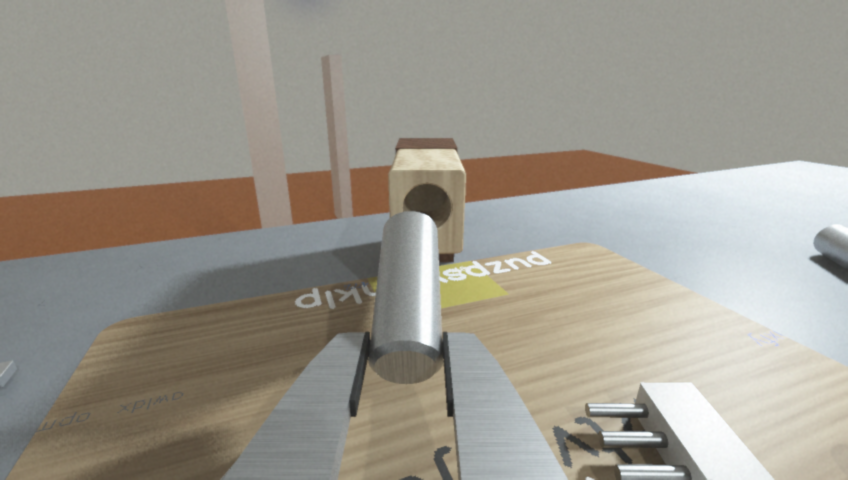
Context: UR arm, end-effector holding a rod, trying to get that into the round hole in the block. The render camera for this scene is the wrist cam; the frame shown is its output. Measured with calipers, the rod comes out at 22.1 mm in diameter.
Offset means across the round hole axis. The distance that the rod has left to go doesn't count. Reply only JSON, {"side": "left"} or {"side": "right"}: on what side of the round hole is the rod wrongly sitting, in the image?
{"side": "left"}
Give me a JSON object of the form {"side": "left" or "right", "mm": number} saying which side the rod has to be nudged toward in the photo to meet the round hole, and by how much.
{"side": "right", "mm": 7.0}
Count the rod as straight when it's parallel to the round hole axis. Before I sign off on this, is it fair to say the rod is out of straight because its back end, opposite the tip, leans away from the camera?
Yes
